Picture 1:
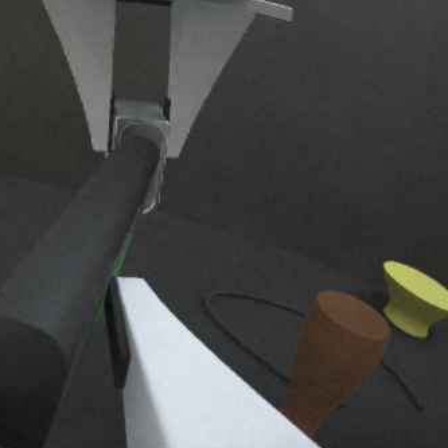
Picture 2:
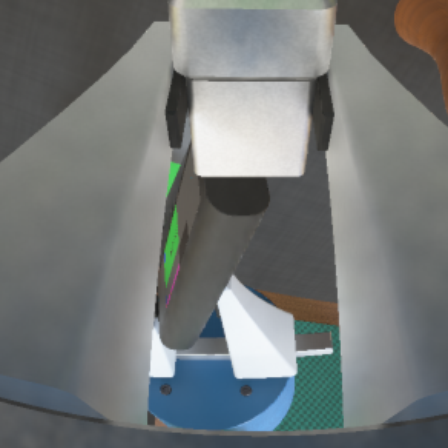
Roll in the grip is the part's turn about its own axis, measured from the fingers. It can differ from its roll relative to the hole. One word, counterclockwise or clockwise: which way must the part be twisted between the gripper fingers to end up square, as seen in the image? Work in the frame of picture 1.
counterclockwise

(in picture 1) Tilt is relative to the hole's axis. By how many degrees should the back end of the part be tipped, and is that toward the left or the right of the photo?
14°, toward the right.

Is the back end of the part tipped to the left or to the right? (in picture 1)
left

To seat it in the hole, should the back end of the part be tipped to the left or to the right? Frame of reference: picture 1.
right

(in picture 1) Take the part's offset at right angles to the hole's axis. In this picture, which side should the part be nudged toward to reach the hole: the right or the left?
It should be nudged toward the right.

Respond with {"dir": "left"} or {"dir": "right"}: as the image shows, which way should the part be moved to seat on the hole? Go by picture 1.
{"dir": "right"}

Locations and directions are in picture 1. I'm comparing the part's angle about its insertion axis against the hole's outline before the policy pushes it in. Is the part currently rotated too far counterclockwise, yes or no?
No.
